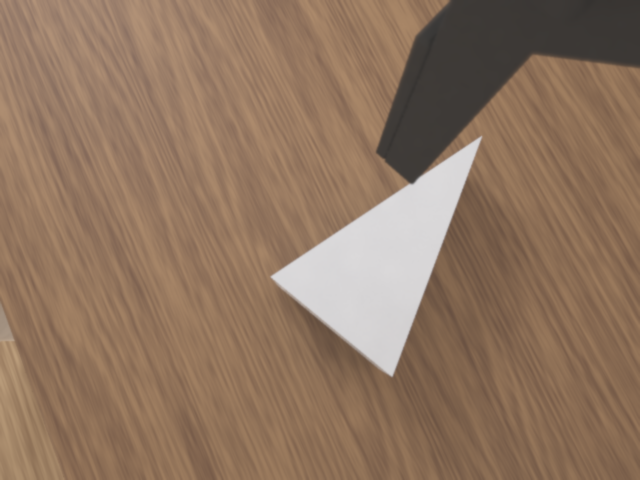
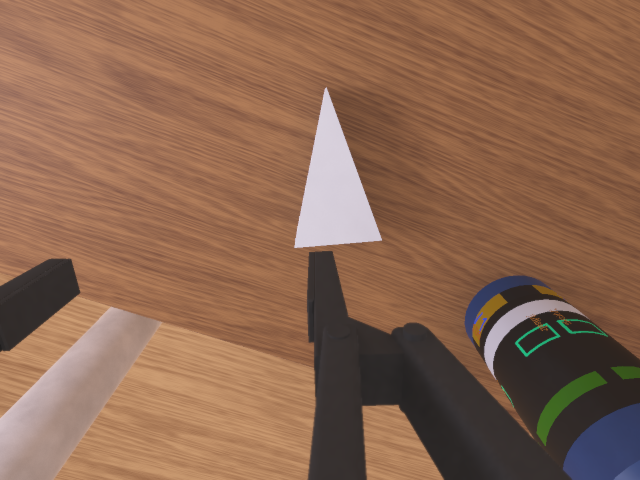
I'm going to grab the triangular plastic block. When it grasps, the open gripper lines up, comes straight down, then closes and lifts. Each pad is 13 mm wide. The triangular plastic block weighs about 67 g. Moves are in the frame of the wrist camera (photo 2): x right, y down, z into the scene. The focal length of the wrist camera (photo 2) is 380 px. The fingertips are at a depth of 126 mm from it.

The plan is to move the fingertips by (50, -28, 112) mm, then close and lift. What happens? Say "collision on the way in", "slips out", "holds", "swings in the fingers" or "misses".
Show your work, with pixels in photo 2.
Open fingertips: (270, 214) and (394, 211)
Their height above the table: 15 mm
Way in: clear.
The fingers overlap it by 18 mm from their tips.
Width at the pads: 46 mm
Once gripped, the pads press on it about 15° from head-on.
Weight: about 67 g
Center of mass: (333, 190), 15 mm horizontally from the middle of where it's gripped
The pads can hold that.
Answer: holds

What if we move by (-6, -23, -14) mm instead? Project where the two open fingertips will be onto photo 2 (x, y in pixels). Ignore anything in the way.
(28, 200) and (289, 193)

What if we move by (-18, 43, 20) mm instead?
(64, 383) and (264, 377)

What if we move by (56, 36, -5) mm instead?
(244, 391) and (486, 384)

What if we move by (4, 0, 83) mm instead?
(181, 261) and (321, 257)
